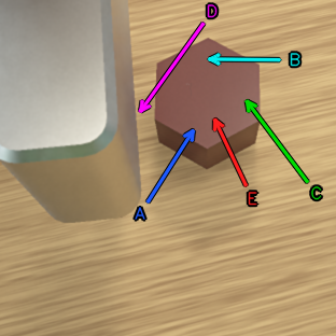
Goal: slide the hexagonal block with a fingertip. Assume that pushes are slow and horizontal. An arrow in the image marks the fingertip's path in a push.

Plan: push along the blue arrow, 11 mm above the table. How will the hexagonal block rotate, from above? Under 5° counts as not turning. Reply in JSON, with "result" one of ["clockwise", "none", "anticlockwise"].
{"result": "none"}
